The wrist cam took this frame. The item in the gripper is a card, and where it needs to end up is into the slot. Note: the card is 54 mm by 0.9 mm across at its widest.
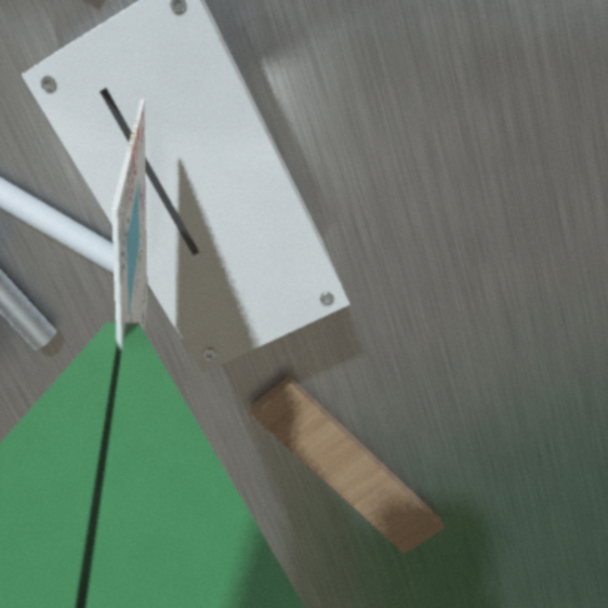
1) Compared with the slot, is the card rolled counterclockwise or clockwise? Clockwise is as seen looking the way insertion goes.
Clockwise
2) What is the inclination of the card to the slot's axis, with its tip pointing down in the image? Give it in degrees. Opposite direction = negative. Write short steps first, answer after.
Tip at (144, 205)
50 mm back along its center line: (133, 280)
If it were straight, that would be at (128, 275)
The difference has a component of 4.7 px down in the image
At about 4.55 px/mm, that's 4.7 / 4.55 = 1.0 mm
Its tail end leans asin(1.0 / 50) = 1° that way, so its tip points up in the image
So: -1
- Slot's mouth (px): (151, 175)
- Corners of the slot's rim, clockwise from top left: (99, 91), (106, 87), (200, 252), (193, 256)
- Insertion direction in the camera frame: [0.05, -0.45, 0.89]
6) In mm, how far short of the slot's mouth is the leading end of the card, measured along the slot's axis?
Unclear when looking along the axis: probably 19 to 44 mm. A look from the side would help.
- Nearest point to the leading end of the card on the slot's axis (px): (146, 201)
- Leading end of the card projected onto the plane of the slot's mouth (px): (150, 179)
